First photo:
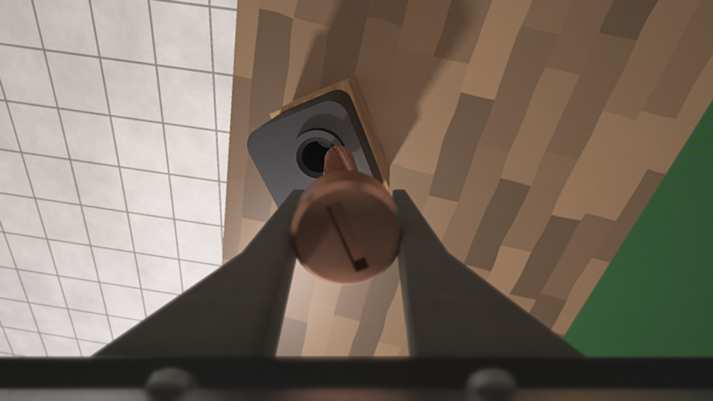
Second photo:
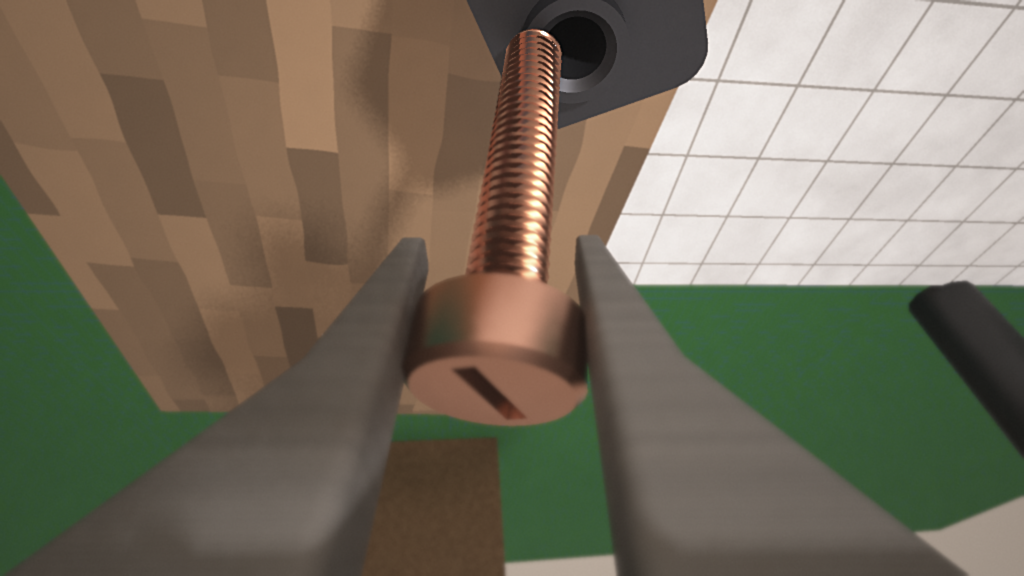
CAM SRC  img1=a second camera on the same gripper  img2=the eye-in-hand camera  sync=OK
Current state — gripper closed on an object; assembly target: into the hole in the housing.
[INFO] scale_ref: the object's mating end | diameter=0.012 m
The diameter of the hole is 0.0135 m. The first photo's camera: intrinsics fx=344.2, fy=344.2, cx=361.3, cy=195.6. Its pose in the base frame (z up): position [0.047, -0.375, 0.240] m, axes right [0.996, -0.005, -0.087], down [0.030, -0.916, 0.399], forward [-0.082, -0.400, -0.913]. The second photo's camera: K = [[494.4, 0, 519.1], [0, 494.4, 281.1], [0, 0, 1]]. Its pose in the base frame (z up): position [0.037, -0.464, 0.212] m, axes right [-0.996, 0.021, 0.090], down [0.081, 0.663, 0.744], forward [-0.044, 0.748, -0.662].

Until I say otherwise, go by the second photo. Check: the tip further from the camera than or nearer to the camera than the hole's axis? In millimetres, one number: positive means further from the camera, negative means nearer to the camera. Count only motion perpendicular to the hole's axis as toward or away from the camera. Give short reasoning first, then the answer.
The second photo: tip at (533,55), hole at (575,54)
The first photo: tip at (339,159), hole at (317,158)
Let g be the gap along the axis, d the offset away from the second photo's camera, and s the offset to the right in the second photo
s ≈ -8.6 mm
In the second photo it looks -1.6 mm out along the axis: 0.44 g + 0.89 d + 0.08 s = -1.6
In the first photo it looks -3.2 mm out along the axis: 0.29 g - 0.8 d + 0.53 s = -3.2
Solving: g = 0.8 mm, d = -1.4 mm
Final answer: -1.4

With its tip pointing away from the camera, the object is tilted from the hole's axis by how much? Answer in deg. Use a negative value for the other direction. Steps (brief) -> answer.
If it were straight, the object would be seen about 26° from end-on
It's seen about 30° from end-on
Its rear end leans 30 - 26 = 4° further from the camera, so its tip points nearer to the camera
Final answer: -4

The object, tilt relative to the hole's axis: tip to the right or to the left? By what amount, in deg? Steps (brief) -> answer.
Tip at (533,55)
50 mm back along its center line: (512,233)
If it were straight, that would be at (541,218)
The difference has a component of 31.7 px to the left
At about 6.69 px/mm, that's 31.7 / 6.69 = 4.7 mm
Its rear end leans asin(4.7 / 50) = 5° that way, so its tip points to the right
Final answer: right, 5°
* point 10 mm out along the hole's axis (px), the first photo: (314,165)
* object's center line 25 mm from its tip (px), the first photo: (340,174)
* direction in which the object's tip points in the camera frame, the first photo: [-0.09, -0.31, 0.95]
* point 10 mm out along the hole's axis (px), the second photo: (579,78)
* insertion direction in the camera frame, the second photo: [0.00, -0.77, 0.64]
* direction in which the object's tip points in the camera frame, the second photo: [0.08, -0.81, 0.58]
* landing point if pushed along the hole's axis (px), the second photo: (533,53)
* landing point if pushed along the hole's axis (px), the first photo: (339,158)

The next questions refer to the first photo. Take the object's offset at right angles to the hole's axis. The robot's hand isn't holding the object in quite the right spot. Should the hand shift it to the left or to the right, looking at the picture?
It should shift it to the left.
